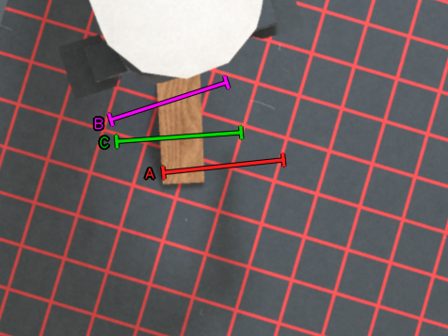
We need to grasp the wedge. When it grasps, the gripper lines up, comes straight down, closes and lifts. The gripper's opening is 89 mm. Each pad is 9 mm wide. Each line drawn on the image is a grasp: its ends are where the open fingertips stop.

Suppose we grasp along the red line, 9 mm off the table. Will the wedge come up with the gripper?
No.
